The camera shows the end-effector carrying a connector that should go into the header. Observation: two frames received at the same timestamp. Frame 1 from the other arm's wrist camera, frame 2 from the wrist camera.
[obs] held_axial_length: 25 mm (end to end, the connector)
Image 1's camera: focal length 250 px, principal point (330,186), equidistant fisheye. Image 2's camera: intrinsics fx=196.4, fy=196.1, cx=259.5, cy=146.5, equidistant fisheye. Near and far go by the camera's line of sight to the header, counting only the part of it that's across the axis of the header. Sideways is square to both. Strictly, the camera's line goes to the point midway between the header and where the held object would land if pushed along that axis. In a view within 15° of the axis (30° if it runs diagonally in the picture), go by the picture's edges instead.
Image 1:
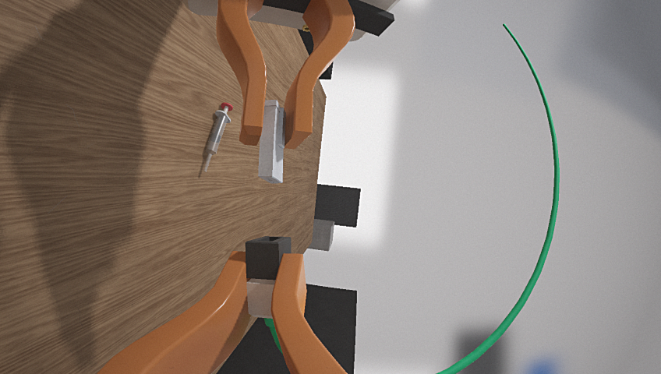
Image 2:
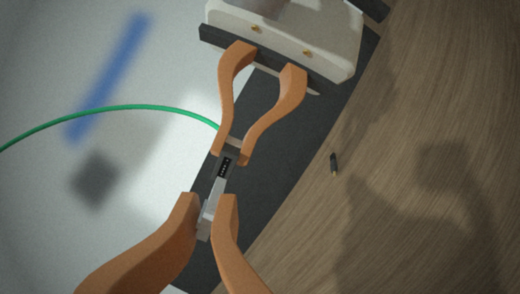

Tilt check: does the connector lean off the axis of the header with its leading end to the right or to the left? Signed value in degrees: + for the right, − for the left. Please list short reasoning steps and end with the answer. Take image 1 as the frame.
Leading end at (271,180)
20 mm back along its center line: (273,123)
If it were straight, that would be at (273,123)
The difference has a component of 0.1 px to the left
At about 2.87 px/mm, that's 0.1 / 2.87 = 0.0 mm
Its back end leans asin(0.0 / 20) = 0° that way
Final answer: 0
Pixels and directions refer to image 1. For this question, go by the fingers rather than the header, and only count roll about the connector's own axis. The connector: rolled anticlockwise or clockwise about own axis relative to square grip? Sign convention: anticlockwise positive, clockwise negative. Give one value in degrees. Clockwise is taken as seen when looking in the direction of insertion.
-24
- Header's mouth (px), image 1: (270,238)
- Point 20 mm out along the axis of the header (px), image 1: (271,177)
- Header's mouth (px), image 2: (223,168)
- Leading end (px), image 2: (217,189)
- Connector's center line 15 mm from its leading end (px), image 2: (210,210)
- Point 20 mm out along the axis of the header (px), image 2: (216,190)
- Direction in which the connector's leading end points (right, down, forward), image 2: [0.01, -0.41, 0.91]
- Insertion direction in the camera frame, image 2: [0.01, -0.41, 0.91]
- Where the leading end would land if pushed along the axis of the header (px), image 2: (223,169)
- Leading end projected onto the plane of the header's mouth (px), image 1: (270,238)
